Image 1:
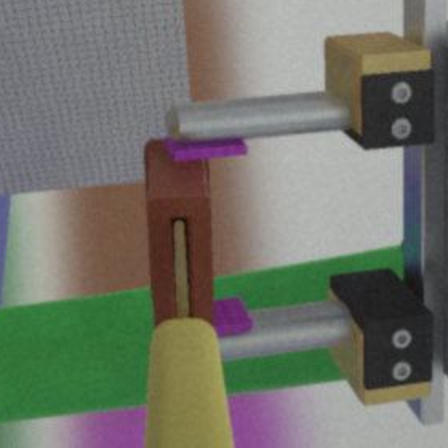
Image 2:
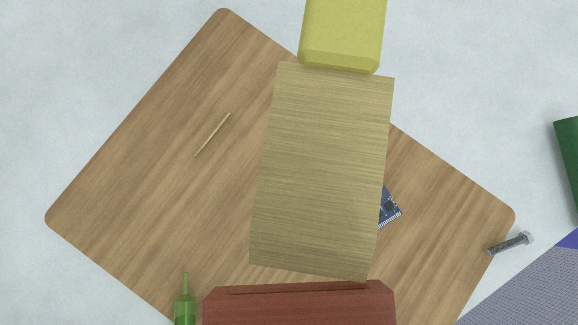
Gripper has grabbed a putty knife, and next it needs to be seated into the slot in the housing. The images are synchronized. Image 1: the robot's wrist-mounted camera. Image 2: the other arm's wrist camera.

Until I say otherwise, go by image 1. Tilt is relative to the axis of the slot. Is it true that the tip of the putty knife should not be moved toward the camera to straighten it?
No
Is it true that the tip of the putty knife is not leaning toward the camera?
Yes
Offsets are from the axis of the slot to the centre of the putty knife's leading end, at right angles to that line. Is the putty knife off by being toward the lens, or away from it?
Toward the lens, 2 mm.
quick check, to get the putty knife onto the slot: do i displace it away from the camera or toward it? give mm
away from the camera, 2 mm
